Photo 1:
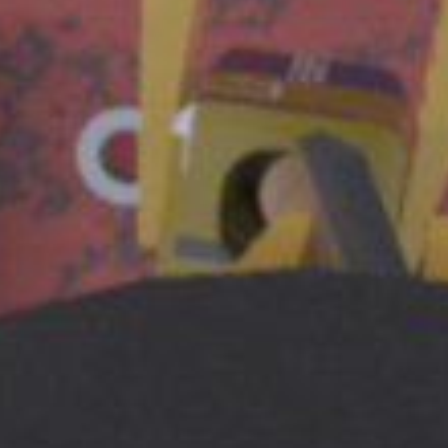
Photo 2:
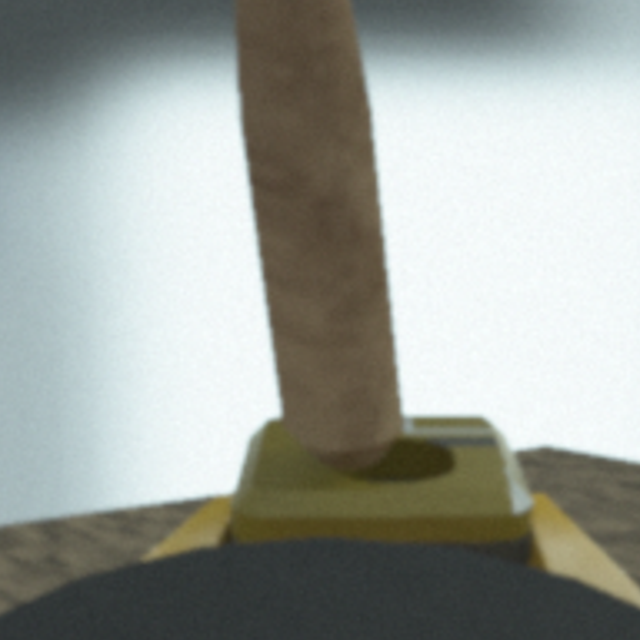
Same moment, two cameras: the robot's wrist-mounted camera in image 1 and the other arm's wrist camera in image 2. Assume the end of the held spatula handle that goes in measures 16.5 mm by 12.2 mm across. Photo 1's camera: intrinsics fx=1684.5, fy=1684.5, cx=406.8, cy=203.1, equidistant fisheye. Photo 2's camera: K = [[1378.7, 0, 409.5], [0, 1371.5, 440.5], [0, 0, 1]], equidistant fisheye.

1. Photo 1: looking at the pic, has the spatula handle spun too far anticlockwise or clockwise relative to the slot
anticlockwise

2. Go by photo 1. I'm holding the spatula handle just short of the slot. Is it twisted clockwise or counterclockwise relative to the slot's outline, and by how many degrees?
Counterclockwise, 30 degrees.

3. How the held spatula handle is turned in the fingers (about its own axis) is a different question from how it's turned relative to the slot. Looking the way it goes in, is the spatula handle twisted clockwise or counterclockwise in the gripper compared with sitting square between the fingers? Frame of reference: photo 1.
It's twisted counterclockwise in the gripper.

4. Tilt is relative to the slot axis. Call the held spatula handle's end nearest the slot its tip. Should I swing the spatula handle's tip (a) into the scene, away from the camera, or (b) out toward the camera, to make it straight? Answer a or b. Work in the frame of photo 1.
b

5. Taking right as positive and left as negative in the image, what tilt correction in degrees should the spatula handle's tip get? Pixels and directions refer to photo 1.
4°

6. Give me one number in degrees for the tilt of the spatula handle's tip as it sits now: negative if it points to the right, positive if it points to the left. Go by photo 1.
+4°

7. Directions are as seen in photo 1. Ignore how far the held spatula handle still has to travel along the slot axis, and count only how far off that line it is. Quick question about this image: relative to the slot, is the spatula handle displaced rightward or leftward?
It's displaced rightward.

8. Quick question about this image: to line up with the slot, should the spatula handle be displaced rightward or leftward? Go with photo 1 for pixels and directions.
It should be displaced leftward.

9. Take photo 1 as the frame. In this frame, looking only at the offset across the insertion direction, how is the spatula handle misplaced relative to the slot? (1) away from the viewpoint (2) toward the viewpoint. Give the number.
2

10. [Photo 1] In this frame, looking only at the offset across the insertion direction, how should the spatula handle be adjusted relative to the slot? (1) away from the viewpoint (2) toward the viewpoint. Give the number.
1

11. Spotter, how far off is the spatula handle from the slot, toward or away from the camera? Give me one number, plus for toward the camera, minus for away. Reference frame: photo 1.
+2.6 mm
